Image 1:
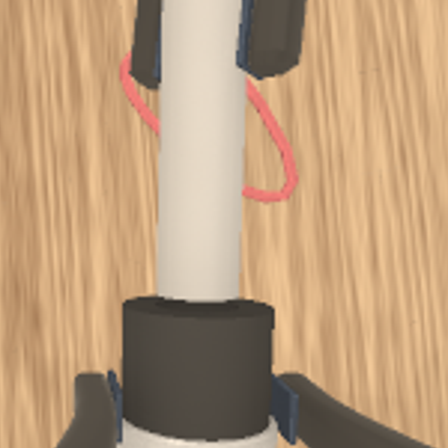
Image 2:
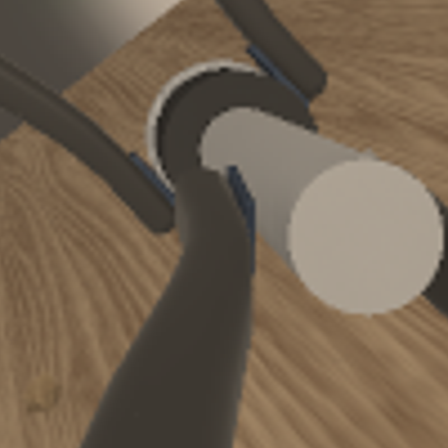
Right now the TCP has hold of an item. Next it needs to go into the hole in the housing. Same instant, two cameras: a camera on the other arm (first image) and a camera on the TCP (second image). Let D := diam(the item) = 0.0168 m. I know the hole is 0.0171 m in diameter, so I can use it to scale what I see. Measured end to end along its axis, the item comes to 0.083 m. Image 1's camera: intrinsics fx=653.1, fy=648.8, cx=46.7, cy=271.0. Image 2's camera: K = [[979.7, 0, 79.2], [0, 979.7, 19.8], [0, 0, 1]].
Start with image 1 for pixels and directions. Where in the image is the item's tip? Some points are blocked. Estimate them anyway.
[196, 294]
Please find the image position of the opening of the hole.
[196, 305]
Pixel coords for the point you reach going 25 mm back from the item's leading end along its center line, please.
[200, 174]
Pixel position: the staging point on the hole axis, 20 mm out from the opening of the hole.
[199, 209]
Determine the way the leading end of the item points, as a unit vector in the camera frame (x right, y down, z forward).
[0.00, 0.99, 0.11]
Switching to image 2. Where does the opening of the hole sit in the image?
[241, 150]
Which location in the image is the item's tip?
[243, 151]
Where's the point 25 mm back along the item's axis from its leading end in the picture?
[267, 168]
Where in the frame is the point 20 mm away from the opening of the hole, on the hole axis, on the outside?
[260, 163]
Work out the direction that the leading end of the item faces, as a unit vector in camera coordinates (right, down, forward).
[0.01, 0.02, 1.00]
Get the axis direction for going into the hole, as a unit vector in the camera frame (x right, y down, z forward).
[0.01, 0.02, 1.00]
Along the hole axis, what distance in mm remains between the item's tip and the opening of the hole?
2.2 mm
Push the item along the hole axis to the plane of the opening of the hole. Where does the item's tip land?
[241, 150]
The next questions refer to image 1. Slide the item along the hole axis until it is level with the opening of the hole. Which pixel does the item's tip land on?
[196, 305]
